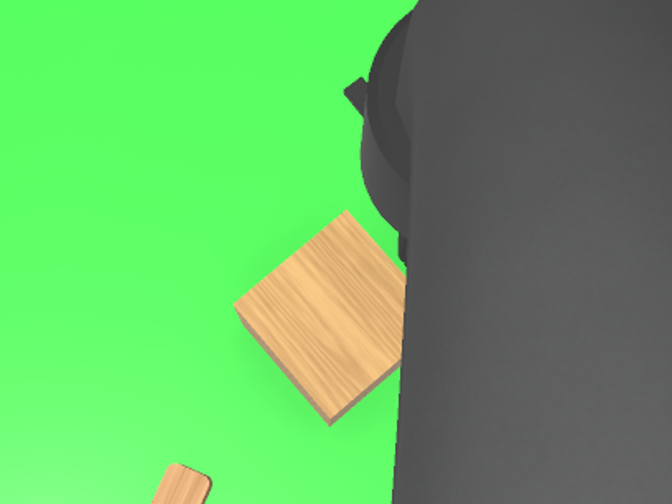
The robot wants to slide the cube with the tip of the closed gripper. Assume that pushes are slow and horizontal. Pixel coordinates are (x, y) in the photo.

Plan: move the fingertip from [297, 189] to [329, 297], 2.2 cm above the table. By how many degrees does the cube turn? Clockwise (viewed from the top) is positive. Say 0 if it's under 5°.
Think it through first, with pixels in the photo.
In the photo, it goes mostly down.
The center of mass is at [337, 323].
The push's line passes through the center of mass.
Pushing down, through the center of mass, slides it with almost no turn.
Answer: 0
